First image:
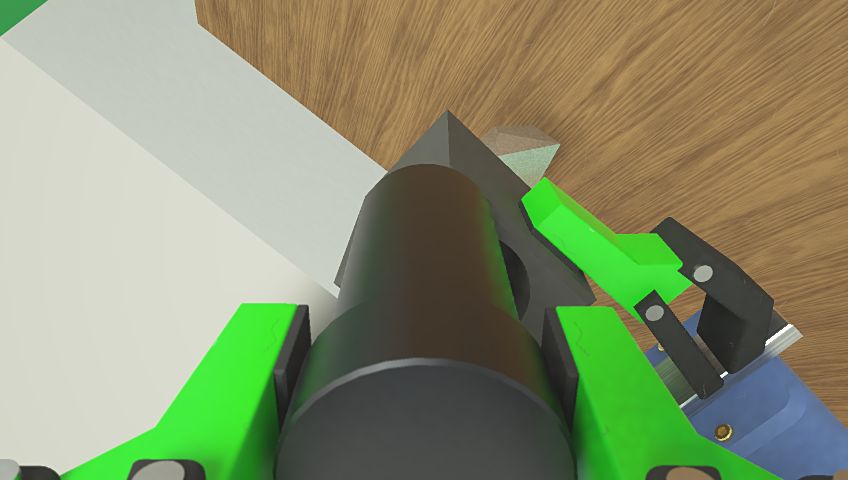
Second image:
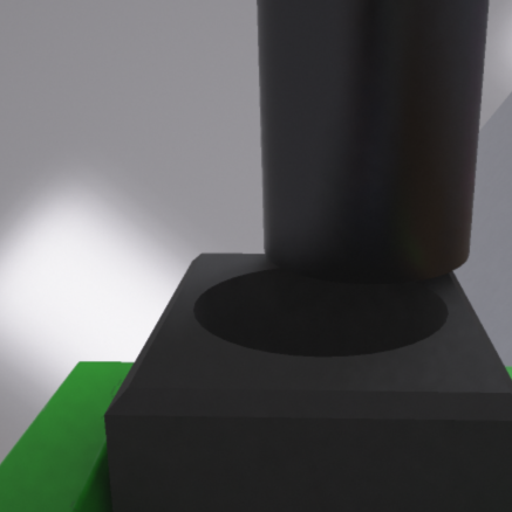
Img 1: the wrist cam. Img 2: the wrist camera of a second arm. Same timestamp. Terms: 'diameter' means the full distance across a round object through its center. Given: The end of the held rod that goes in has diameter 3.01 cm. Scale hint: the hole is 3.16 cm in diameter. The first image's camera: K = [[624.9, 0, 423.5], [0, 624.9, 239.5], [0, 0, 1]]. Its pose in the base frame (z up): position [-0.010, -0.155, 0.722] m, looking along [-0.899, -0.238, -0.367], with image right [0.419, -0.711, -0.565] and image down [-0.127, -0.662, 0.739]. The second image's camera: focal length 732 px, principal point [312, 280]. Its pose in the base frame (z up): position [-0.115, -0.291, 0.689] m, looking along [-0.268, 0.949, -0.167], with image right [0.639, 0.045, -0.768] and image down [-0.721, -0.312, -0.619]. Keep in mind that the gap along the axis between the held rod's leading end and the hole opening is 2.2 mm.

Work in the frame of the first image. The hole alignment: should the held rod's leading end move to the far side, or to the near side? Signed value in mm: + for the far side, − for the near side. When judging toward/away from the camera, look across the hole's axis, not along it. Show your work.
The first image: tip at [425, 228], hole at [463, 292]
The second image: tip at [365, 247], hole at [320, 304]
Let g be the gap along the axis, d the offset away from the first image's camera, and s the offset to the right in the first image
s ≈ -8.5 mm
In the first image it looks -14.9 mm out along the axis: 0.45 g + 0.89 d + 0.06 s = -14.9
In the second image it looks 8.5 mm out along the axis: 0.94 g - 0.25 d - 0.25 s = 8.5
Solving: g = 2.2 mm, d = -17.3 mm
Answer: 17.3

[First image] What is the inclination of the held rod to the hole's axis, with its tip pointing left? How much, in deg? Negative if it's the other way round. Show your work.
Tip at [425, 228]
50 mm back along its center line: [425, 358]
If it were straight, that would be at [417, 347]
The difference has a component of 7.3 px right
At about 6.64 px/mm, that's 7.3 / 6.64 = 1.1 mm
Its back end leans asin(1.1 / 50) = 1° that way, so its tip points left
Answer: 1

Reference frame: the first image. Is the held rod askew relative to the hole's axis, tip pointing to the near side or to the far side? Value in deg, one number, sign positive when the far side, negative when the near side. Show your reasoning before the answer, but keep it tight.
If it were straight, the held rod would be seen about 21° from end-on
It's seen about 23° from end-on
Its back end leans 23 - 21 = 2° to the far side, so its tip points to the near side
Answer: -2

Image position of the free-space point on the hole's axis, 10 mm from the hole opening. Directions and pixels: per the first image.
[464, 313]

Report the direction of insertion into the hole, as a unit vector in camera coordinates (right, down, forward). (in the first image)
[0.03, -0.38, 0.93]

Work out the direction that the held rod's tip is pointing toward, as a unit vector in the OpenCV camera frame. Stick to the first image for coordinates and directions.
[0.00, -0.41, 0.91]

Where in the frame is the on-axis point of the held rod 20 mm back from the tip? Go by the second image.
[369, 110]

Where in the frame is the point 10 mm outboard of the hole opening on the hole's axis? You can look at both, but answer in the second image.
[321, 227]

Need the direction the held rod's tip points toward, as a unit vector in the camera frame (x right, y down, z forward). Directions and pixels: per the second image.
[0.00, 0.93, 0.36]

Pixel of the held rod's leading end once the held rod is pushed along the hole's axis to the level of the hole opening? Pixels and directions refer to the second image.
[365, 261]

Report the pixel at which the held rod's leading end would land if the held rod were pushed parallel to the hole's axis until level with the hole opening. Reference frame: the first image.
[426, 224]

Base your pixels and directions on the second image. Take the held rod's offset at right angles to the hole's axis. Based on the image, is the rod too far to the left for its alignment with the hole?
No

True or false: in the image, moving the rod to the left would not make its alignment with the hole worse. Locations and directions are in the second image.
True
